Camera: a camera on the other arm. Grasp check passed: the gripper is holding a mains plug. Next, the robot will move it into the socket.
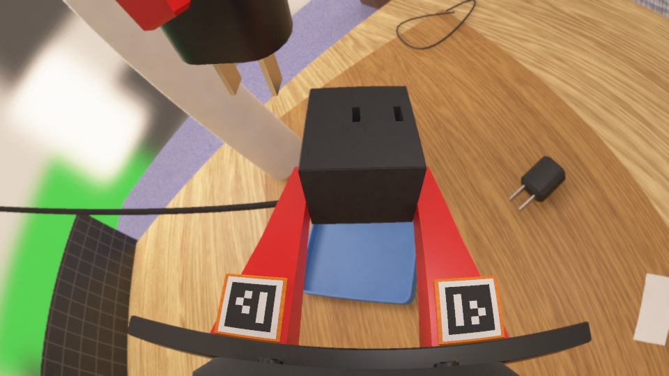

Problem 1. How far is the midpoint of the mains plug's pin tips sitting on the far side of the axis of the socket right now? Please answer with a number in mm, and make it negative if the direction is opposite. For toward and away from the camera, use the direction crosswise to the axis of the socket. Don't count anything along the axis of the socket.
4
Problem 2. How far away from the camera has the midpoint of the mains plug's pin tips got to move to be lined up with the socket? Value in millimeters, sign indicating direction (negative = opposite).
-4
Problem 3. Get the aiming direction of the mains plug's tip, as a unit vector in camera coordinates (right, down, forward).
[0.07, 0.32, 0.94]
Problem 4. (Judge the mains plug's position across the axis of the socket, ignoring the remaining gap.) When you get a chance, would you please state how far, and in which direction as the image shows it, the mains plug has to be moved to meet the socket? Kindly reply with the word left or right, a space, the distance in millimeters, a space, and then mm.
right 34 mm
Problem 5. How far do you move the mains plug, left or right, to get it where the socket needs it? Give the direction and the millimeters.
34 mm right
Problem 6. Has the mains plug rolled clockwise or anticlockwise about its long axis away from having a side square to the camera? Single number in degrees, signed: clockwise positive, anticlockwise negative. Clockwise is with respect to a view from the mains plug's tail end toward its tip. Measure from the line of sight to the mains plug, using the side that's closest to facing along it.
34.4
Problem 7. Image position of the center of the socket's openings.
(377, 113)
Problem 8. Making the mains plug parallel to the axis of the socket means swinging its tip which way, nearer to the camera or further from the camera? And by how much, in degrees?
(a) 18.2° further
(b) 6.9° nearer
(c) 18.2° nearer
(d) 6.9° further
c
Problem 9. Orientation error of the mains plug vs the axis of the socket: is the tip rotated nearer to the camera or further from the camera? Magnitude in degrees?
Further, 18.2°
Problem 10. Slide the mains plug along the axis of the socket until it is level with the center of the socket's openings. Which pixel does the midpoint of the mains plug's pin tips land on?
(266, 120)
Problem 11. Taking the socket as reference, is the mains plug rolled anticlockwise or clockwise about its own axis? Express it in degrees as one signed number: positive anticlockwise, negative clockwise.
-7.6
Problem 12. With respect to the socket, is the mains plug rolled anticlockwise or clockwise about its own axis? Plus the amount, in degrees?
Clockwise, 7.6°
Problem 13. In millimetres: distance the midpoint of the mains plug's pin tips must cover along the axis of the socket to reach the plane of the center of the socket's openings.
12 mm
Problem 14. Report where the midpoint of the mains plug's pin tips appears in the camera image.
(256, 87)
